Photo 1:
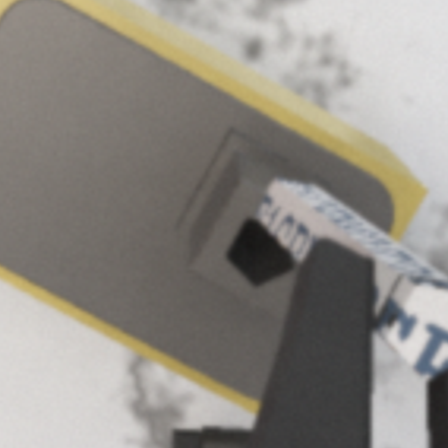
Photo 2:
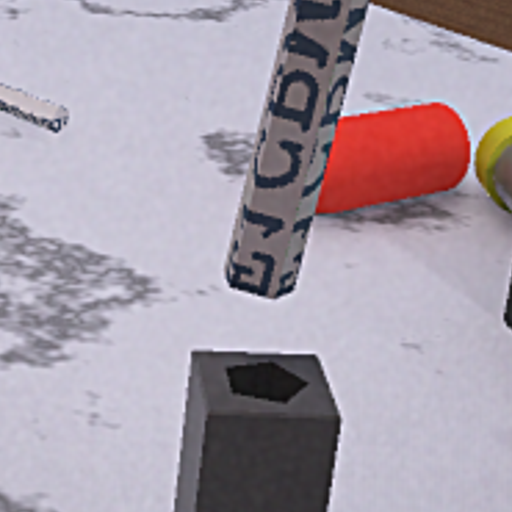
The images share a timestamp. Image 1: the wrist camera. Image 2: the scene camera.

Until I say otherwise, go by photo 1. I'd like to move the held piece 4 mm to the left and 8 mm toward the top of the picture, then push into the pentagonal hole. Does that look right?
No. That move goes the wrong way. Swing the held piece's tail end 9° to the left, pivoting on its leading end. Shift the held piece 4 mm to the left and 8 mm toward the bottom of the picture. Then slide it straight in.
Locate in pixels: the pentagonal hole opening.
(262, 251)
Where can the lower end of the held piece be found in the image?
(288, 209)
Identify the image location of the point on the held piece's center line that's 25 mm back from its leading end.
(328, 242)
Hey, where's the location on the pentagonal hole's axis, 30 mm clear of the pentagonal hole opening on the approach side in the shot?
(270, 297)
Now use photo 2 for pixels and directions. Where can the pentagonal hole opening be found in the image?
(264, 381)
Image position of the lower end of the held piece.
(256, 284)
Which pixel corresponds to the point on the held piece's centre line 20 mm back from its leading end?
(292, 141)
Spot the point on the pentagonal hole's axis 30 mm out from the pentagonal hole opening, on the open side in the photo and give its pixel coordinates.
(293, 166)
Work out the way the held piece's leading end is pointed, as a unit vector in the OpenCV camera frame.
[-0.21, 0.93, 0.31]
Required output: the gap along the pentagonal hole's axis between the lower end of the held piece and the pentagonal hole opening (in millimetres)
10
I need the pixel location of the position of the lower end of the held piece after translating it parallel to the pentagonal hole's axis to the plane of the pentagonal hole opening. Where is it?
(248, 349)
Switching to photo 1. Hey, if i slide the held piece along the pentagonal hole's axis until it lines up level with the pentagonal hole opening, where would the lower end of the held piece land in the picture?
(285, 198)
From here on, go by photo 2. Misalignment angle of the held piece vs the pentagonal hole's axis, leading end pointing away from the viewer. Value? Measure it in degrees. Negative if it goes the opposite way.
-6
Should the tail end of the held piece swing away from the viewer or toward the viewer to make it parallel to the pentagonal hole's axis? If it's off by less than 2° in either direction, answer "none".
Toward
